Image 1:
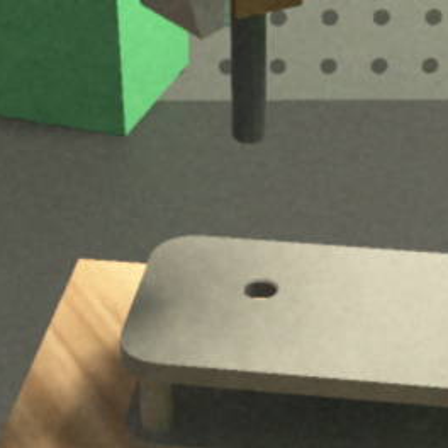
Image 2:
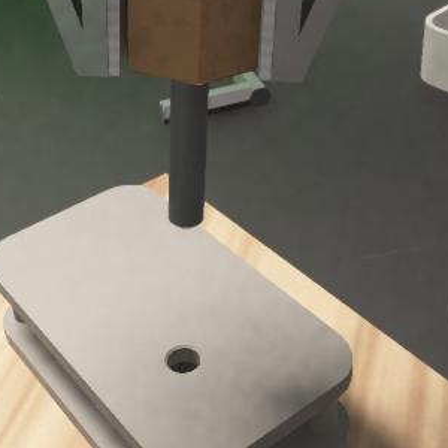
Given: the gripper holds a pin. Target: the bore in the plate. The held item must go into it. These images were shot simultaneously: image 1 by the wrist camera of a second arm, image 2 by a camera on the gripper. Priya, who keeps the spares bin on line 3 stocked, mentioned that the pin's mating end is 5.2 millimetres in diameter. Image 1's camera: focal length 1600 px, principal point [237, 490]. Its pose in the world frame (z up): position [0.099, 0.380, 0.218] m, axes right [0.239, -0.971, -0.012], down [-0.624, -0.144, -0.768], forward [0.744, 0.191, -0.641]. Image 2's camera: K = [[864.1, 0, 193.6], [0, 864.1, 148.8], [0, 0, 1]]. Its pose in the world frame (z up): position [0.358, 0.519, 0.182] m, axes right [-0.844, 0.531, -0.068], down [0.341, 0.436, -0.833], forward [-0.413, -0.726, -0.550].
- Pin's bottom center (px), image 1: [249, 138]
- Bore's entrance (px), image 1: [260, 288]
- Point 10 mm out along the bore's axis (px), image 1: [260, 234]
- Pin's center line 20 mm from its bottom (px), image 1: [248, 19]
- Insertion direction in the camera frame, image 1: [0.01, 0.77, 0.64]
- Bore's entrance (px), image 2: [183, 358]
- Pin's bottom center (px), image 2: [185, 222]
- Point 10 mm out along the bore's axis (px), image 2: [178, 313]
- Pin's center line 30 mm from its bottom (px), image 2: [191, 25]
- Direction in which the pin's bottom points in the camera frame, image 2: [-0.03, 0.89, 0.46]
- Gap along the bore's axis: 2.77 cm
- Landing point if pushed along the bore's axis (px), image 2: [198, 357]
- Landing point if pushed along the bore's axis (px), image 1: [250, 294]
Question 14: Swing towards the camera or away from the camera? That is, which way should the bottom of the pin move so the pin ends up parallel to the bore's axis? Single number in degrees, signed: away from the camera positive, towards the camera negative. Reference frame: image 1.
-8
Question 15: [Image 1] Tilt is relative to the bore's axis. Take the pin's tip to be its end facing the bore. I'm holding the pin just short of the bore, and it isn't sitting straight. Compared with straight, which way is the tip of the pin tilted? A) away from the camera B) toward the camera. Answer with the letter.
A
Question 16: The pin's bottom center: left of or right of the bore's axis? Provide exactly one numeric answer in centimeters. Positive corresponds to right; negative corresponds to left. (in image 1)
-0.16
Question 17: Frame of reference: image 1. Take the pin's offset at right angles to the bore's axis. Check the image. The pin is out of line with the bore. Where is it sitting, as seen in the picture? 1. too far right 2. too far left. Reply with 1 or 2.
2
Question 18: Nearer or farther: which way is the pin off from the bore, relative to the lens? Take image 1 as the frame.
Nearer
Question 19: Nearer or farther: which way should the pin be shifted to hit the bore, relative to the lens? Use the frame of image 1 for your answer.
Farther
